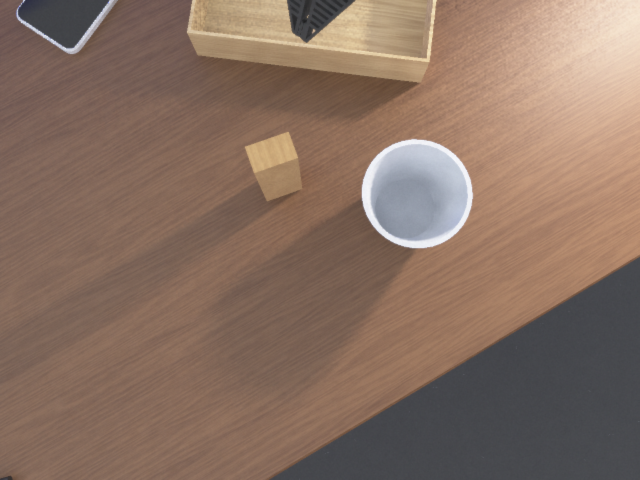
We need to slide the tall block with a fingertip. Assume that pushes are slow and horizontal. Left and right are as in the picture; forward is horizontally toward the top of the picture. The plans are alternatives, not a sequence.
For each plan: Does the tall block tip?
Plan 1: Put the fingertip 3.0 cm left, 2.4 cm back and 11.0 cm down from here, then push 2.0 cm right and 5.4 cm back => No
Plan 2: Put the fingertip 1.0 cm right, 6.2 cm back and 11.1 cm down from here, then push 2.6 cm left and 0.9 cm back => No
